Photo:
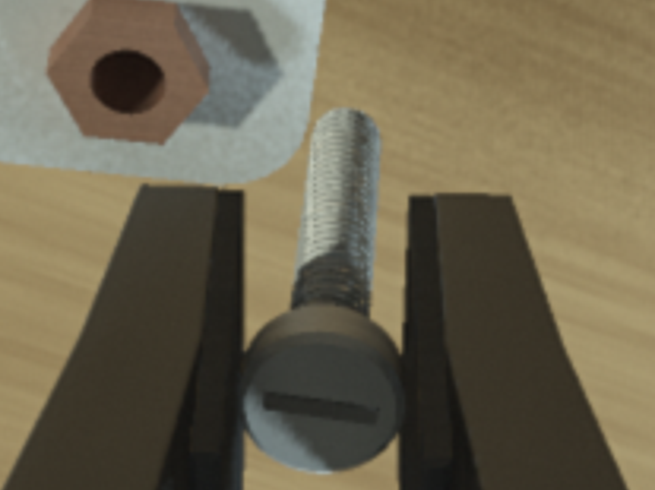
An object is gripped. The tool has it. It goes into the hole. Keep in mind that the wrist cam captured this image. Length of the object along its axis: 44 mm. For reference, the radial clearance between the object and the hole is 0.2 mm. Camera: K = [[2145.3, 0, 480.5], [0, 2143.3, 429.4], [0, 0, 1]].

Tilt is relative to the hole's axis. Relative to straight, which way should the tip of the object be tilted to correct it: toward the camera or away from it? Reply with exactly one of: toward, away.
toward
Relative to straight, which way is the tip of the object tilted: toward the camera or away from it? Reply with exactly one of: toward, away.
away
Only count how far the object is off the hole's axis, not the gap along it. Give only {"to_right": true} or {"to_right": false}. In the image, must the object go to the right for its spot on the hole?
{"to_right": false}
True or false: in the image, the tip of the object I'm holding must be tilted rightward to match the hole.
False
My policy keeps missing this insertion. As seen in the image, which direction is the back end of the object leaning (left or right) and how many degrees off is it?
Left, 3.9 degrees
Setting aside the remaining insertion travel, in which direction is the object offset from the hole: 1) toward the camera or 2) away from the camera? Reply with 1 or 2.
2
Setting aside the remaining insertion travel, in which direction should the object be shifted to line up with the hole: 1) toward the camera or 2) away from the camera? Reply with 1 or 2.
1
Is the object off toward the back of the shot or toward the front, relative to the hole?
Toward the back
